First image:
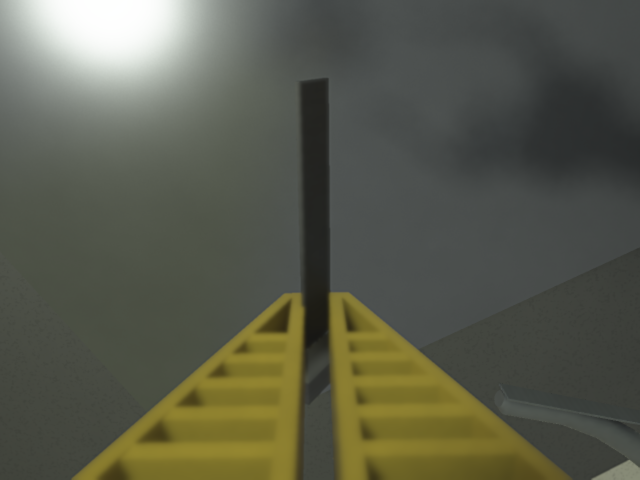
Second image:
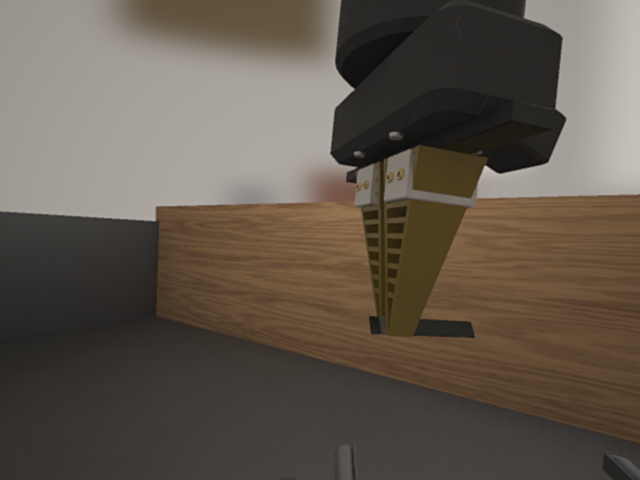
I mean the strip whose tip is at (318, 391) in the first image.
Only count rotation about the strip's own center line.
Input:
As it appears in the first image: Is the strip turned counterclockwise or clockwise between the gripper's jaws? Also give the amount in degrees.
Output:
clockwise, 32°

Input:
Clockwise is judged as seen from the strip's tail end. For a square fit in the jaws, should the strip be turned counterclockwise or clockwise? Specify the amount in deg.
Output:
counterclockwise, 32°

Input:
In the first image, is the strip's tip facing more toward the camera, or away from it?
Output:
away
